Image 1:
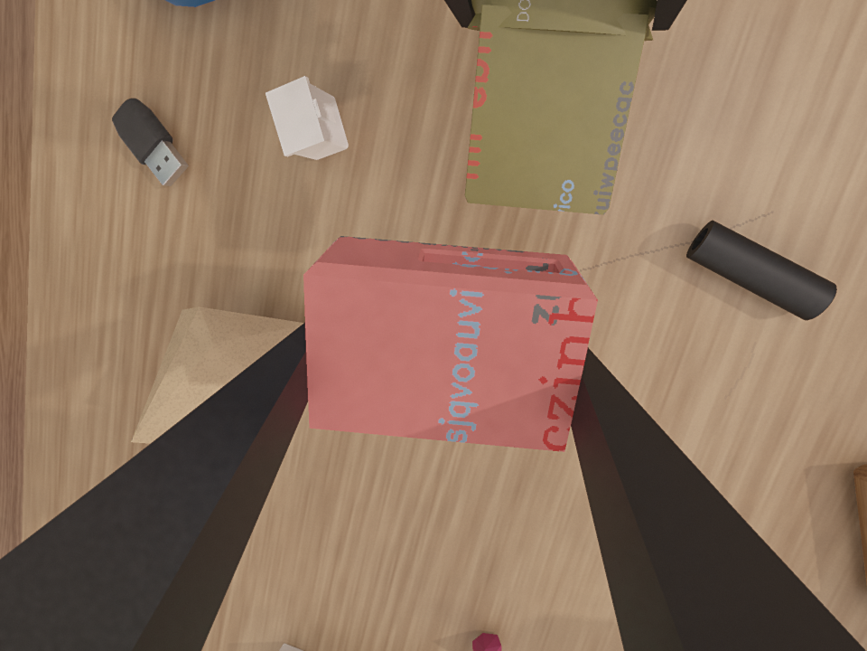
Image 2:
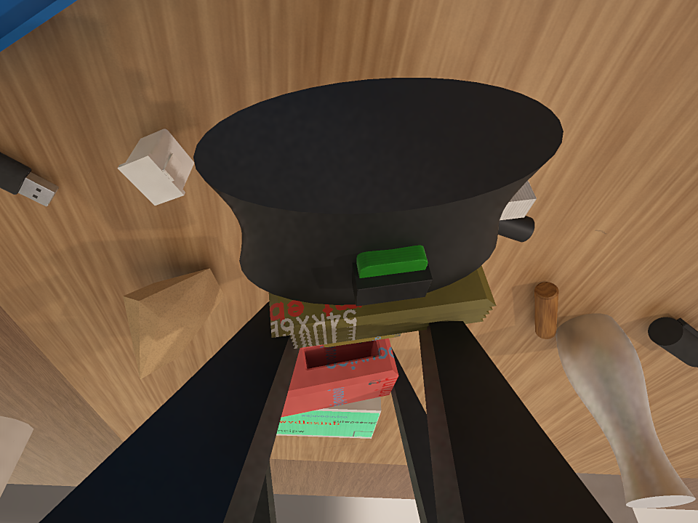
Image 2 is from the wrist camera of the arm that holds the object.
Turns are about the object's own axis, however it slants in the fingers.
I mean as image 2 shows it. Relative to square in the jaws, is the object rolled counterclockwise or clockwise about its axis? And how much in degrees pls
counterclockwise, 14.3 deg
